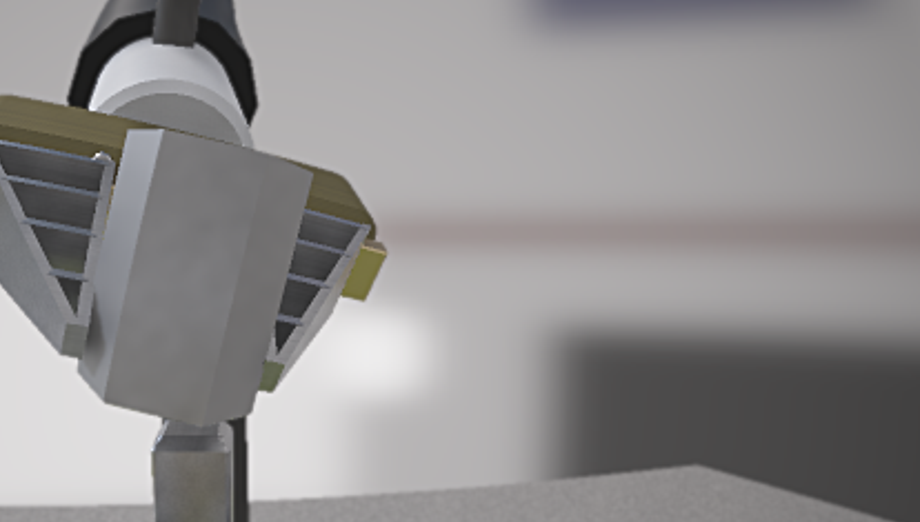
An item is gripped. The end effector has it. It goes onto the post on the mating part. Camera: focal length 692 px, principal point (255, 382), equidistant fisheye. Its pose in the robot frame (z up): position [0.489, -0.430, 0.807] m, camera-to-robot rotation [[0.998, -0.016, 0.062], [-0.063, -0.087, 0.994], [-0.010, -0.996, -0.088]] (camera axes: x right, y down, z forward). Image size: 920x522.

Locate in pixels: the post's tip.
(192, 427)

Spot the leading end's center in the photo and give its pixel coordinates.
(163, 394)

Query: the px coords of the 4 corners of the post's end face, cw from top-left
(165, 417), (226, 417), (223, 437), (156, 437)

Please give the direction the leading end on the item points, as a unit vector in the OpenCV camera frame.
[-0.24, 0.94, 0.22]

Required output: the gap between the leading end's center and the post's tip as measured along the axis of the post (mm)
4.9

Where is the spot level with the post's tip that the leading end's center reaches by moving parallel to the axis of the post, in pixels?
(164, 422)

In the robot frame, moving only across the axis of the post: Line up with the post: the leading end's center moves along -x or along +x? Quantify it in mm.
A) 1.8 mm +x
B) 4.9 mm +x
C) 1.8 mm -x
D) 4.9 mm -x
B

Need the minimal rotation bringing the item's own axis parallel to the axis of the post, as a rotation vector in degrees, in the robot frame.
[0, -14, -2]

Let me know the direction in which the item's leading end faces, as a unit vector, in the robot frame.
[-0.24, 0.15, -0.96]

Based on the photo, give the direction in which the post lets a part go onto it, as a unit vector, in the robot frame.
[0.00, 0.16, -0.99]

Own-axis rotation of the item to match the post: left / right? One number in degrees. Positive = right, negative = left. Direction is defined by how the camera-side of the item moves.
-30

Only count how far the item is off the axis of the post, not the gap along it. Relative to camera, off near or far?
Far

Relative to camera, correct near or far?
Near

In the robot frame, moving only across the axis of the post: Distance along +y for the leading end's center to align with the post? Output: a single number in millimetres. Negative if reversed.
-2.6
